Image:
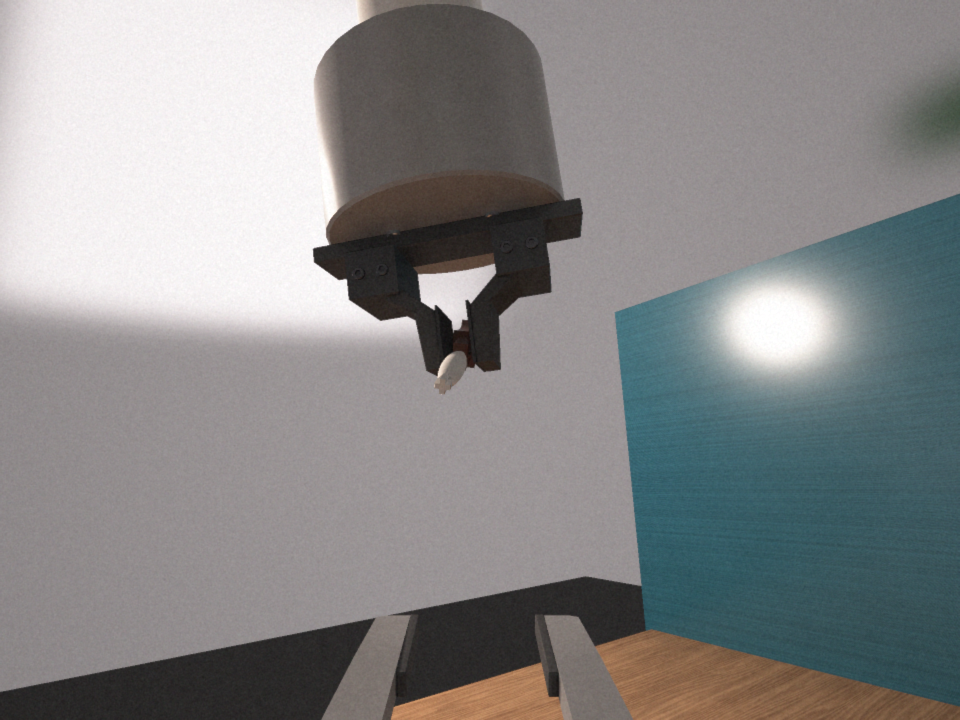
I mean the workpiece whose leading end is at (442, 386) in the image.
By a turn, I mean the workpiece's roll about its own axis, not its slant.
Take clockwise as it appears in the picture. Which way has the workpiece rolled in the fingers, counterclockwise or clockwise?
clockwise
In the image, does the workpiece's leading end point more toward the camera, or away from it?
toward
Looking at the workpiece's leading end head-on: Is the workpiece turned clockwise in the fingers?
yes
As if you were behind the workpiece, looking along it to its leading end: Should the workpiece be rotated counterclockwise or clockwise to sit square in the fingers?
clockwise
